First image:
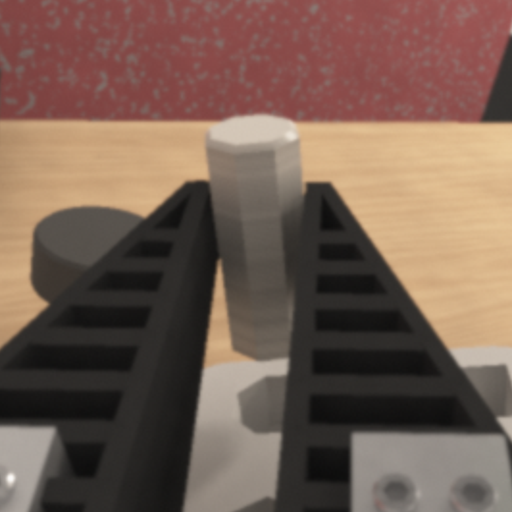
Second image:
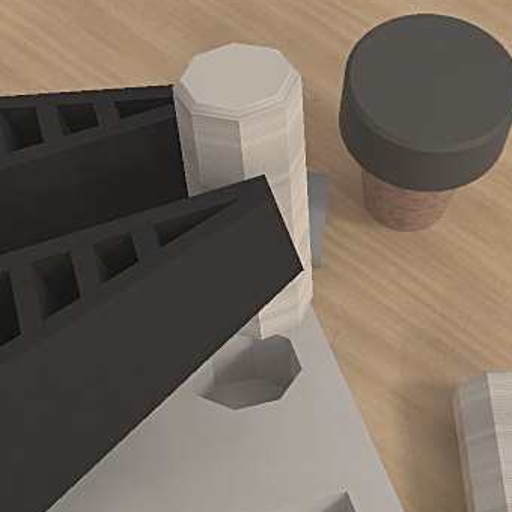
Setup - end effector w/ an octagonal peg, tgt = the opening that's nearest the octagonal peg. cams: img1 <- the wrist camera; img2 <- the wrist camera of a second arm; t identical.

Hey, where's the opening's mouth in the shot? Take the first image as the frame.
(279,402)
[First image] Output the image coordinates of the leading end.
(271,340)
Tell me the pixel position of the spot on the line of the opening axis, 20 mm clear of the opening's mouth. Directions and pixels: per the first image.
(266,320)
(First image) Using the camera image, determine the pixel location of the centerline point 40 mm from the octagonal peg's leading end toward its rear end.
(253,154)
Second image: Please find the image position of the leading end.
(259,304)
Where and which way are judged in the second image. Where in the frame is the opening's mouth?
(243,366)
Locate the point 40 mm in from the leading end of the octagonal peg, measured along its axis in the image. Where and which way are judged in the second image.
(238,103)
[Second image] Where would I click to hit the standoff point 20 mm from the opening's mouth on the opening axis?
(234,278)
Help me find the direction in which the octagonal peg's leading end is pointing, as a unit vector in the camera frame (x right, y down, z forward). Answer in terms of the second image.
[0.08, 0.67, 0.74]
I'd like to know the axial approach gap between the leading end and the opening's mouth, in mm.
13 mm
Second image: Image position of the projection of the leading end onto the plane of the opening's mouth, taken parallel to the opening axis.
(264,360)
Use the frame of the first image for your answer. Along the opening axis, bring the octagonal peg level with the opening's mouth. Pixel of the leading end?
(279,391)
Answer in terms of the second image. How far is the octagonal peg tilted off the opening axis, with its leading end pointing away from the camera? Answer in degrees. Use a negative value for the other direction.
3
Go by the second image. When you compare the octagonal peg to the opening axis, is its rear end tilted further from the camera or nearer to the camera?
nearer
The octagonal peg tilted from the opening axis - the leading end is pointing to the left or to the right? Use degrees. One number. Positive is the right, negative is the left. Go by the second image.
1
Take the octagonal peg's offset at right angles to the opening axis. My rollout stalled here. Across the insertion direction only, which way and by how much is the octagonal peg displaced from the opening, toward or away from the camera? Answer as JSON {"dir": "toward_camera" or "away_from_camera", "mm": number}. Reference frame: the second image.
{"dir": "away_from_camera", "mm": 1}
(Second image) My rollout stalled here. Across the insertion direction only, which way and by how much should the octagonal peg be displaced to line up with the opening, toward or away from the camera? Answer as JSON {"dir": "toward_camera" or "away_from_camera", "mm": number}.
{"dir": "toward_camera", "mm": 1}
